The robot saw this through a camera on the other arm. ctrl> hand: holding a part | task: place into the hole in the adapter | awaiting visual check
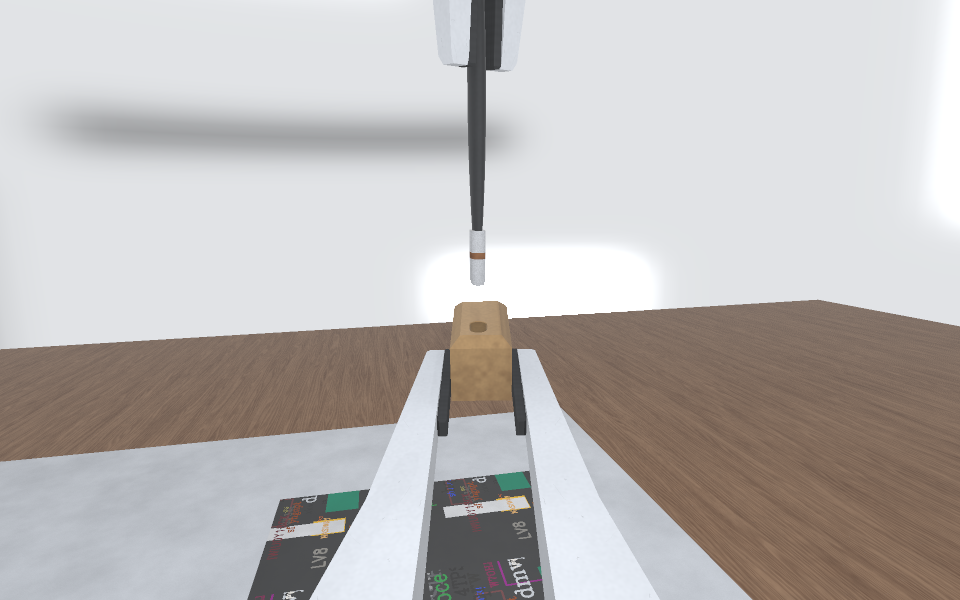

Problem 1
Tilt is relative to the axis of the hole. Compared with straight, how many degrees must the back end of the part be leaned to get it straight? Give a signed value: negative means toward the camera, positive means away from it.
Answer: -9°
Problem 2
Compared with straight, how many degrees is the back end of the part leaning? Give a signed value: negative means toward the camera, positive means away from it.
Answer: +9°
